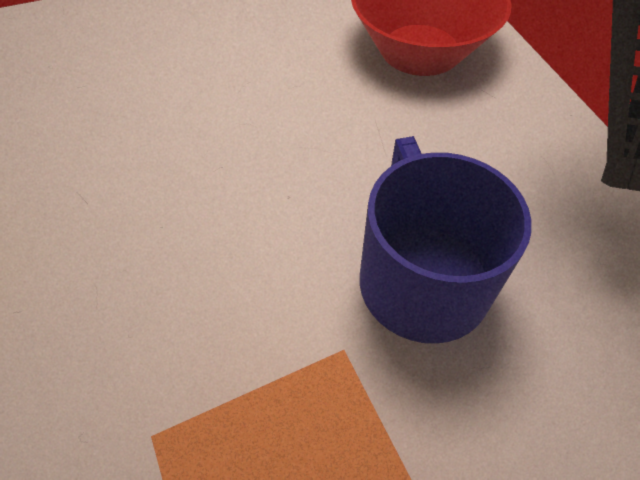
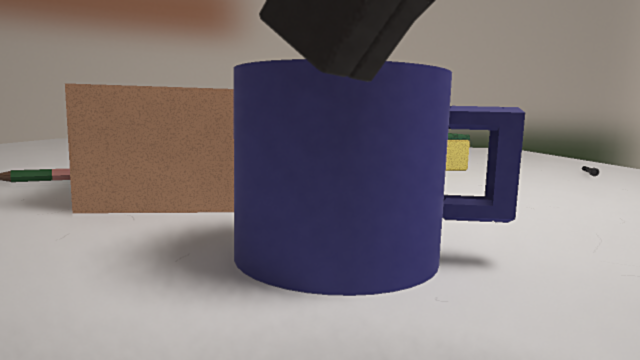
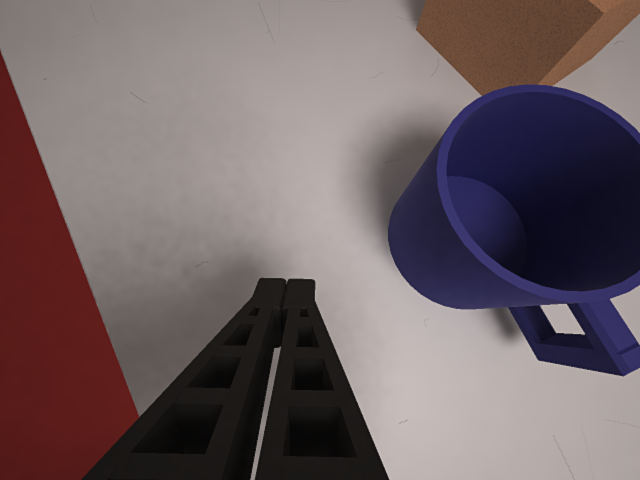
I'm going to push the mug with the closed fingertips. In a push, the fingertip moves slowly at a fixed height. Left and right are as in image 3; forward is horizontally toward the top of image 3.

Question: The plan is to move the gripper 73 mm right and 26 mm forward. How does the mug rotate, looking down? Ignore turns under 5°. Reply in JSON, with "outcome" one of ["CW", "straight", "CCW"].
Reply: {"outcome": "straight"}
